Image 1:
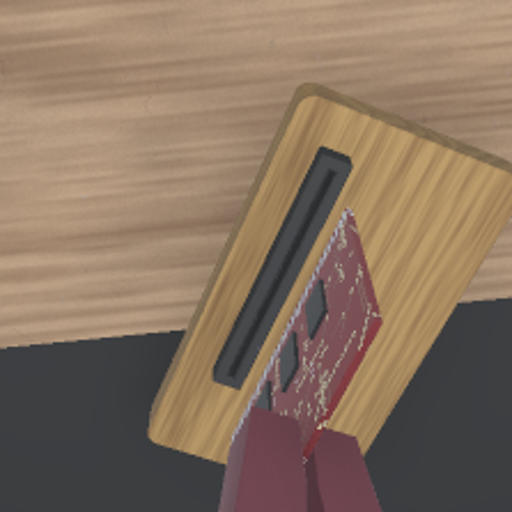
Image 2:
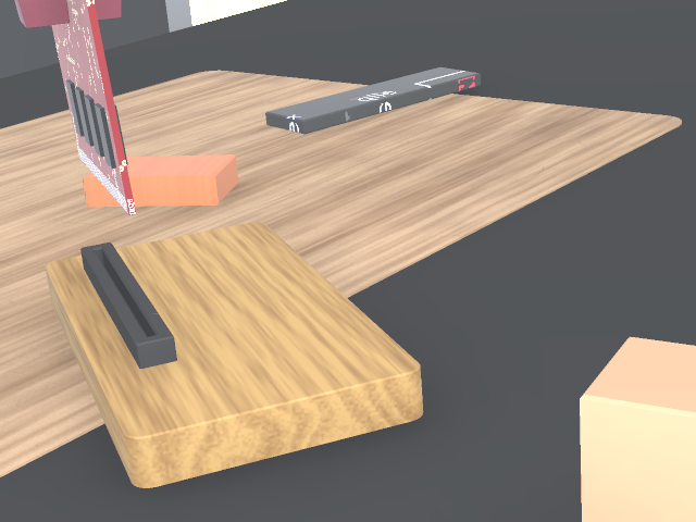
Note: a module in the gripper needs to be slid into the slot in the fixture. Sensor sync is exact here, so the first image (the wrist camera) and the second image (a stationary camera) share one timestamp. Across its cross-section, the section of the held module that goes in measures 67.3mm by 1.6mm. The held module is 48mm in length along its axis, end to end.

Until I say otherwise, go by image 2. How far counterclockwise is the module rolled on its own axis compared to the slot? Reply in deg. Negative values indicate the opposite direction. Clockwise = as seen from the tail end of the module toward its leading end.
0
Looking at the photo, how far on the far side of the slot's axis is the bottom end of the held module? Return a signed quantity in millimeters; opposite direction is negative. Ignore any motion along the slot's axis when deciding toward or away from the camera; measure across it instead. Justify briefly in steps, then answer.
Image 2: leading end at (105, 184), slot at (122, 287)
Image 1: leading end at (287, 331), slot at (278, 281)
Let g be the gap along the axis, d the offset away from image 2's camera, and s the offset to the right in image 2
s ≈ -0.2 mm
In image 2 it looks 25.3 mm out along the axis: 0.94 g + 0.35 d = 25.3
In image 1 it looks 11.7 mm out along the axis: 0.52 g - 0.69 d + 0.5 s = 11.7
Solving: g = 26.0 mm, d = 2.5 mm
Answer: 2.5
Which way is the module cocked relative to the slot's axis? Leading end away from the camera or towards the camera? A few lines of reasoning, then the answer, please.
Leading end at (105, 184)
30 mm back along its center line: (80, 61)
If it were straight, that would be at (86, 61)
The difference has a component of 0.9 px away from the camera
At about 0.75 px/mm, that's 0.9 / 0.75 = 1.2 mm
Its tail end leans asin(1.2 / 30) = 2° that way, so its leading end points towards the camera
Answer: Towards
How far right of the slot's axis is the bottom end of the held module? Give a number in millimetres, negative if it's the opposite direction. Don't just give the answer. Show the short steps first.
Leading end at (105, 184), slot at (122, 287)
Gap along the axis ≈ 26.0 mm
Pushed straight in, it lands at (120, 284)
Its miss has a component of 1.0 px left
Scale that way ≈ 4.1 px/mm
Offset = 1.0 / 4.1 = 0.2 mm
Answer: -0.2
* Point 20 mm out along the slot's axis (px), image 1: (281, 324)
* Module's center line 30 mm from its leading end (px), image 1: (292, 409)
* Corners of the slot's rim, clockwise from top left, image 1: (327, 173), (334, 176), (234, 376), (228, 374)
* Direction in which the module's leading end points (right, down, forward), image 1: [0.00, -0.39, 0.92]
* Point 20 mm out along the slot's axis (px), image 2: (110, 210)
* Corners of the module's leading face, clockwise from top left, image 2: (80, 160), (86, 159), (135, 213), (128, 214)
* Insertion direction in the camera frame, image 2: [0.08, 0.93, 0.35]
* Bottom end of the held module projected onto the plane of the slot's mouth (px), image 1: (282, 274)
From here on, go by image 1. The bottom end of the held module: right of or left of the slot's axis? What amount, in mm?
Right, 1.2 mm
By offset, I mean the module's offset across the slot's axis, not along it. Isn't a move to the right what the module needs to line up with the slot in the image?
No
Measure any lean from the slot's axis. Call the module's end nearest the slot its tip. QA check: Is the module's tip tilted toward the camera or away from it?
The tip is tilted 3° away from the camera.
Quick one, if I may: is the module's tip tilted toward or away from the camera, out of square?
Away
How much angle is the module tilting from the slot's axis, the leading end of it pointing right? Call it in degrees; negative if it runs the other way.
1
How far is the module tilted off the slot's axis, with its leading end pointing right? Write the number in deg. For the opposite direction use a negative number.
1
